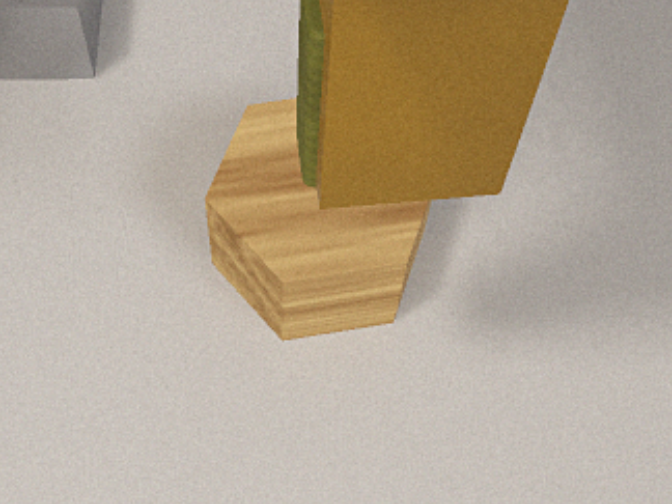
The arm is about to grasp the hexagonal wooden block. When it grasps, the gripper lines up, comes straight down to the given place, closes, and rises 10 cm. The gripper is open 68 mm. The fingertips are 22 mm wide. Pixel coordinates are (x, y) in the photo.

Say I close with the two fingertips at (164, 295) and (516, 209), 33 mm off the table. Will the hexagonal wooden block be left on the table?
Yes
